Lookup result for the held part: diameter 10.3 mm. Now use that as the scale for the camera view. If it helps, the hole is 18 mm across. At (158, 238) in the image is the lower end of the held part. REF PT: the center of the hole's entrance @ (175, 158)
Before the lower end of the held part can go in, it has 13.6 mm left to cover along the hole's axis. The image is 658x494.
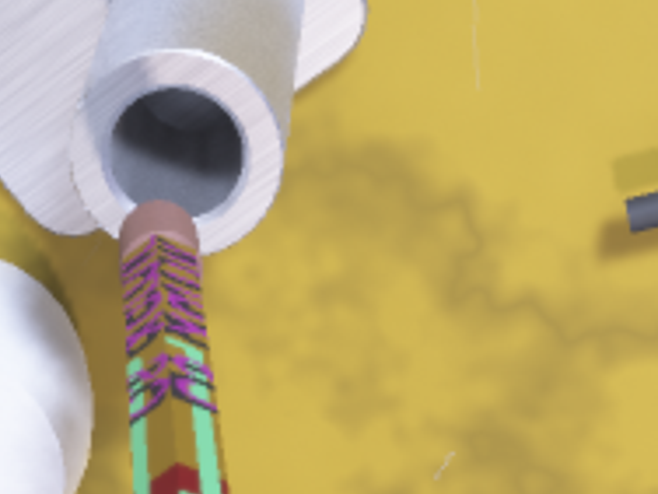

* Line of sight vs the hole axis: 23°
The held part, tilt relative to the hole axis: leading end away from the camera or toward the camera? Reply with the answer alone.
Away
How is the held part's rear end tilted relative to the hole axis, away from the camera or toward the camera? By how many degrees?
Toward, 9°
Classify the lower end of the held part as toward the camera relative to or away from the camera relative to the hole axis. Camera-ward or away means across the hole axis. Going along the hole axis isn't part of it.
Away
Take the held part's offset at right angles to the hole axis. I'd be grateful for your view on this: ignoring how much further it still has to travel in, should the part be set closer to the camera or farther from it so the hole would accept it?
closer
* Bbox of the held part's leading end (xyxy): [125, 205, 190, 269]
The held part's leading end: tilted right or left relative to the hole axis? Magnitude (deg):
Left, 5°
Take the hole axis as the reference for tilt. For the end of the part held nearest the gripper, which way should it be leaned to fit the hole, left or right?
left
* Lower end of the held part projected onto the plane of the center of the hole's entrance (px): (167, 195)
